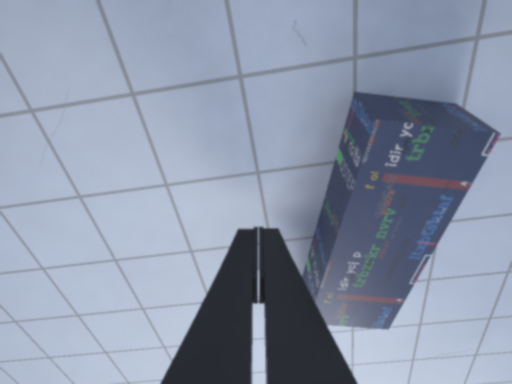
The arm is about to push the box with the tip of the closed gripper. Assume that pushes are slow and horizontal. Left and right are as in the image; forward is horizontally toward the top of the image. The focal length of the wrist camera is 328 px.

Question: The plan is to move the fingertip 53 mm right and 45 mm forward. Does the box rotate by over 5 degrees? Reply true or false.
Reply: true

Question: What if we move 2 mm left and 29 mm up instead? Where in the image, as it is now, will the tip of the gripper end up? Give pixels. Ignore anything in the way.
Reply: (250, 310)
